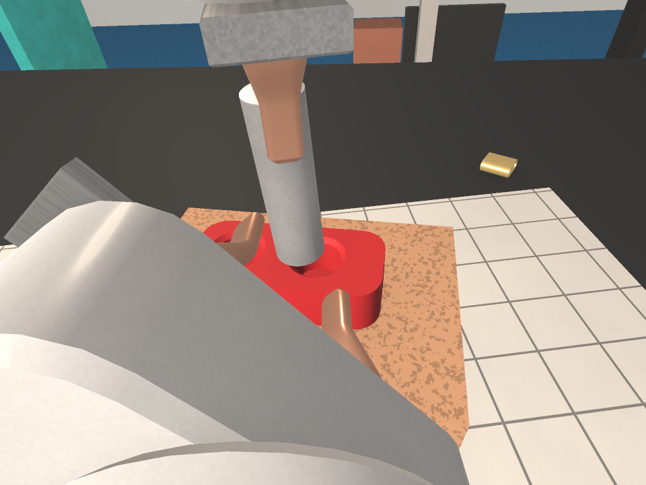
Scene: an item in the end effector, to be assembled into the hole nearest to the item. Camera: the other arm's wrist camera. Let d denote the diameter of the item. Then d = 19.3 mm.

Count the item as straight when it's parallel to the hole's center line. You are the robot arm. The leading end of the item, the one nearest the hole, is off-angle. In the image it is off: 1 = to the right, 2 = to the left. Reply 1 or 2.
1

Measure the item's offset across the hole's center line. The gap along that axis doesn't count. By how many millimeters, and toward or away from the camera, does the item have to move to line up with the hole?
2.9 mm toward the camera.

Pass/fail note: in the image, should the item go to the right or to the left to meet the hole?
To the right

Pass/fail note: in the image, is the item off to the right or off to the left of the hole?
Off to the left

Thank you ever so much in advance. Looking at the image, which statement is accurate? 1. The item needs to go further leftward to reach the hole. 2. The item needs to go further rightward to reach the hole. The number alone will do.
2
